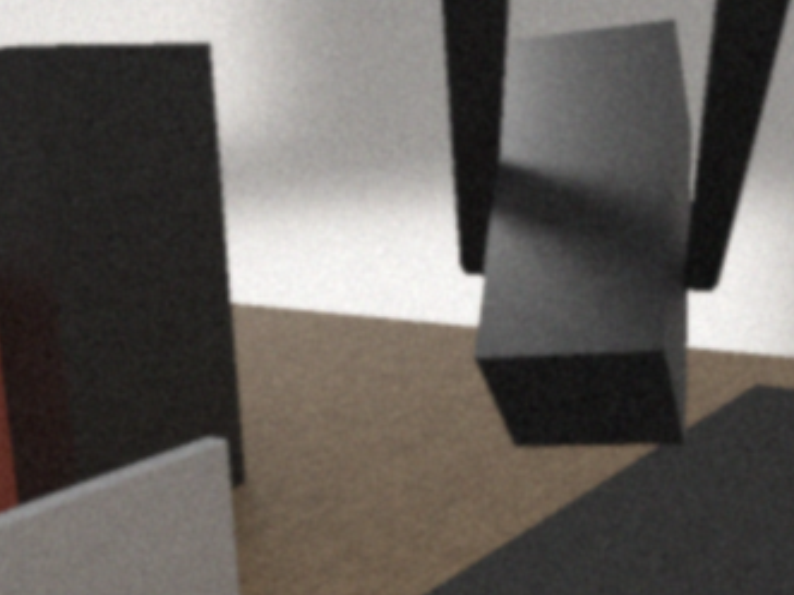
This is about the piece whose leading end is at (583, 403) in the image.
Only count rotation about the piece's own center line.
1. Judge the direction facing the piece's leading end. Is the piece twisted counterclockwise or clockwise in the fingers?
Counterclockwise
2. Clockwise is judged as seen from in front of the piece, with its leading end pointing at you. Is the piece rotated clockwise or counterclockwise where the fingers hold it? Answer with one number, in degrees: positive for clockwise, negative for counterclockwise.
-13
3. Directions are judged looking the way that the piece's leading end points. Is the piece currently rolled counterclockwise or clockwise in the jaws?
Clockwise
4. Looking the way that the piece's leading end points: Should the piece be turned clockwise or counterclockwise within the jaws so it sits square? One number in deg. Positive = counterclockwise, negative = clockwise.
13
